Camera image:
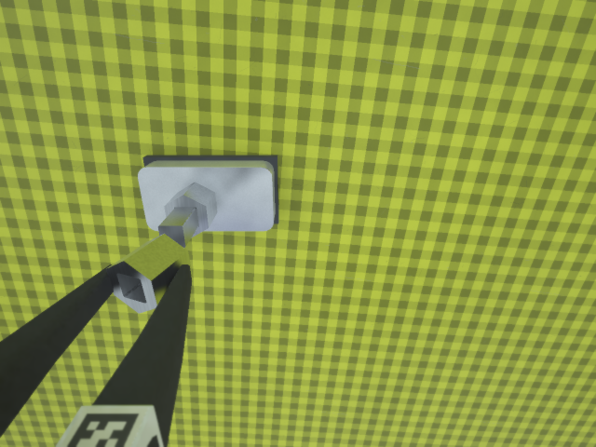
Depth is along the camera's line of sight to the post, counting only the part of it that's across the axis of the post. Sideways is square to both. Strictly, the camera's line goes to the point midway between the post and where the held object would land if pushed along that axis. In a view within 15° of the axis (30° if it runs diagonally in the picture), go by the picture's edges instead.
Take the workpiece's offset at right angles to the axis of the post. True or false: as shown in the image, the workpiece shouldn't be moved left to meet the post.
False

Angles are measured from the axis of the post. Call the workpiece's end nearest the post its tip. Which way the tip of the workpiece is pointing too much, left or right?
It points too much to the right.

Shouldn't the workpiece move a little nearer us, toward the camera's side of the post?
Yes

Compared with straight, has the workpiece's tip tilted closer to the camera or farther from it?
Closer to the camera.

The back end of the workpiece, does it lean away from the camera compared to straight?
Yes
